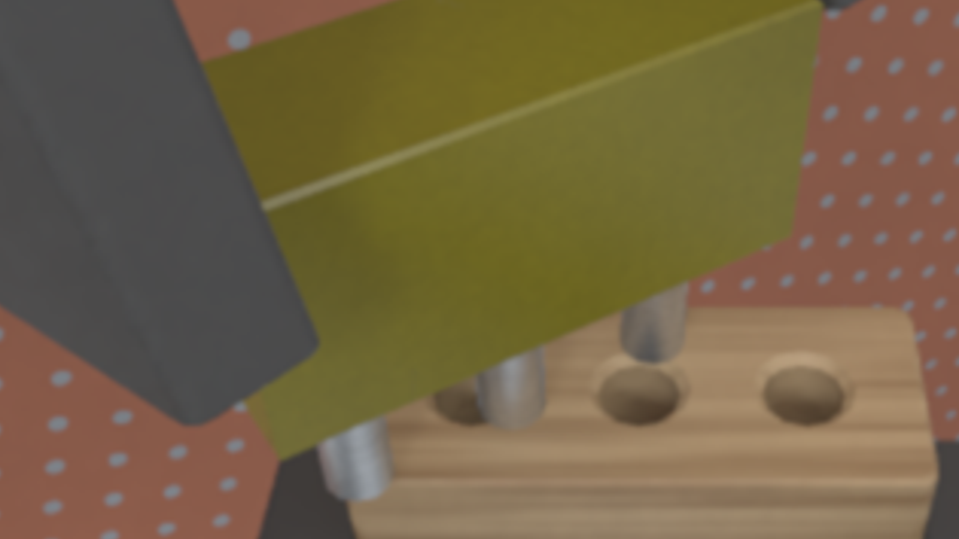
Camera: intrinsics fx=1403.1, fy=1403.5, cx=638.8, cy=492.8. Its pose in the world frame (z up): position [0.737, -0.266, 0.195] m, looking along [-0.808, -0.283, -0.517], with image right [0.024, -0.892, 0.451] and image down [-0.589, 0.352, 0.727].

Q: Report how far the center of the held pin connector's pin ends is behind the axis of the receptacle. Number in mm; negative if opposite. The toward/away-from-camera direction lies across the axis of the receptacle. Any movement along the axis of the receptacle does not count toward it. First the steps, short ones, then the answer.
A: Leading end at x=512, y=404, receptacle at x=639, y=388
Gap along the axis ≈ 0.4 mm
Pushed straight in, it lands at x=512, y=408
Its miss has a component of 14.2 px toward the viewer
Scale that way ≈ 10.2 px/mm
Offset = 14.2 / 10.2 = 1.4 mm
Answer: -1.4

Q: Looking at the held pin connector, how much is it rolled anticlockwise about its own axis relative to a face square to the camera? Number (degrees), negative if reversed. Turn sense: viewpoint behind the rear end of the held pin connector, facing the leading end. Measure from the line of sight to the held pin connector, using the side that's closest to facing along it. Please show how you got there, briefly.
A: Across its leading end, its midline runs from x=331, y=486 to x=676, y=330
Square to the camera, that would run from x=311, y=418 to x=708, y=391
So it's rolled about 27° anticlockwise
Answer: 27

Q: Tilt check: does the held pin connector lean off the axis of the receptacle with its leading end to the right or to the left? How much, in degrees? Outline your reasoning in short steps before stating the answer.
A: Leading end at x=512, y=404
20 mm back along its center line: x=496, y=181
If it were straight, that would be at x=488, y=181
The difference has a component of 7.1 px to the right
At about 16.6 px/mm, that's 7.1 / 16.6 = 0.4 mm
Its rear end leans asin(0.4 / 20) = 1° that way, so its leading end points to the left
Answer: 1° left

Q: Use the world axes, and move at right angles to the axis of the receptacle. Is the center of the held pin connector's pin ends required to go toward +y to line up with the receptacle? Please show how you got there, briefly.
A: Move to the right ≈ 9.2 mm, along [0.02, -0.92, 0.39]
Move away from the viewer ≈ 1.4 mm, along [-0.05, -0.39, -0.92]
y: 9.2 × -0.92 + 1.4 × -0.39 = -9.0 mm
Answer: No

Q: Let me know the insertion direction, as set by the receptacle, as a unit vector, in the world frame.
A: [-1.00, 0.00, 0.05]

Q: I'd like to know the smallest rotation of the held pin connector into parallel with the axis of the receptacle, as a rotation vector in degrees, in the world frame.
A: [0, 1, 1]

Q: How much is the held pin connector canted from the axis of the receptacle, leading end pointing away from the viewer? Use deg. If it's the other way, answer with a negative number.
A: 0

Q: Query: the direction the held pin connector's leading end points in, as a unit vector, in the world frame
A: [-1.00, 0.02, 0.04]

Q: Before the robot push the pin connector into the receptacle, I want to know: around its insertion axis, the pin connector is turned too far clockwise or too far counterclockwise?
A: Too far counterclockwise

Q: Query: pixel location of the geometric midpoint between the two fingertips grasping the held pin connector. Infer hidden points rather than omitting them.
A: x=480, y=123

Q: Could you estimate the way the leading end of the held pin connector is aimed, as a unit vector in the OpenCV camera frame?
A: [-0.02, 0.63, 0.78]

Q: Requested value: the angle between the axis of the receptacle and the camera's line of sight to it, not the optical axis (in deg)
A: 43
